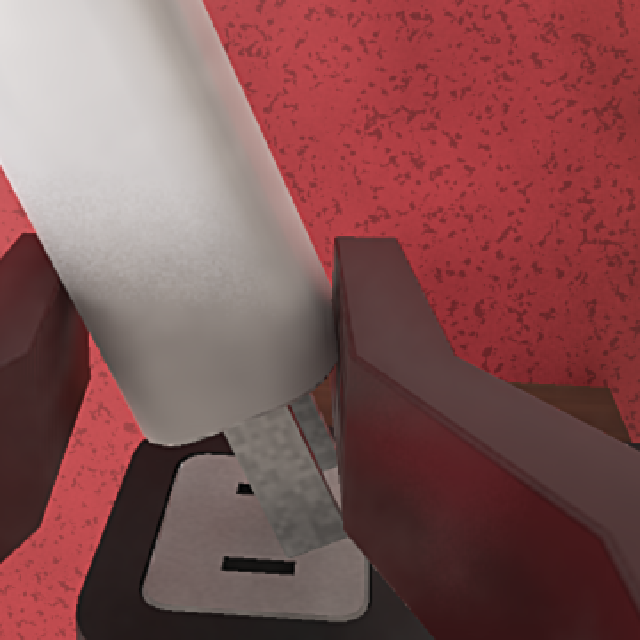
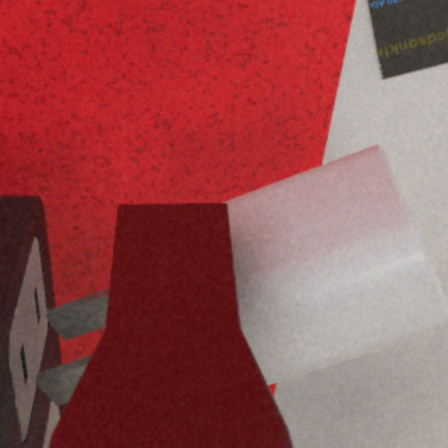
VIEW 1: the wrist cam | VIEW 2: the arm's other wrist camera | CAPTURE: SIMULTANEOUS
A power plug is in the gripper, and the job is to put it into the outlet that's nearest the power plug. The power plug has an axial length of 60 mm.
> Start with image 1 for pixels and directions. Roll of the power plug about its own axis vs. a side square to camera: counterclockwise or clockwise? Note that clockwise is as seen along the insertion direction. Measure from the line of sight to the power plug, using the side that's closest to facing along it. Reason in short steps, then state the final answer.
Across its tip, its midline runs from [288, 517] to [346, 496]
Square to the camera, that would run from [289, 521] to [345, 492]
So it's rolled about 13° clockwise
Answer: clockwise
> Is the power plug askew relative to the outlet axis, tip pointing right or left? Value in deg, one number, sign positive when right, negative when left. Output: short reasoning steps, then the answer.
Tip at [317, 507]
50 mm back along its center line: [95, 51]
If it were straight, that would be at [332, 5]
The difference has a component of 237.0 px left
At about 11.52 px/mm, that's 237.0 / 11.52 = 20.6 mm
Its rear end leans asin(20.6 / 50) = 24° that way, so its tip points right
Answer: +24
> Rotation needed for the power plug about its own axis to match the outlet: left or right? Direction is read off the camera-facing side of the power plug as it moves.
left
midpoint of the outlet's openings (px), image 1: [264, 526]
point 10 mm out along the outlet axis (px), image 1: [265, 439]
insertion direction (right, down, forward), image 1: [-0.01, 0.95, 0.32]
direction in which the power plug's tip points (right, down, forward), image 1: [0.40, 0.88, 0.27]
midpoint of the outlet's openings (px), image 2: [30, 333]
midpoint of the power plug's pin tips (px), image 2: [49, 357]
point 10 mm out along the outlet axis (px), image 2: [95, 332]
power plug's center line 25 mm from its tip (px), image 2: [192, 307]
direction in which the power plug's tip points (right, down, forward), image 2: [-0.90, 0.37, 0.22]
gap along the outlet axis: 2.4 mm
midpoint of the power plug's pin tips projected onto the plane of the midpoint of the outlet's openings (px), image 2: [34, 357]
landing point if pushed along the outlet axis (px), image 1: [316, 527]
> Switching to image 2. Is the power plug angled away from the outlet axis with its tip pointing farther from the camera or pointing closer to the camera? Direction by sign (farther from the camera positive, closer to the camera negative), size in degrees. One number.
+18
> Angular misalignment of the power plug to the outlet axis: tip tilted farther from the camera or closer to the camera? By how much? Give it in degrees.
18 degrees farther
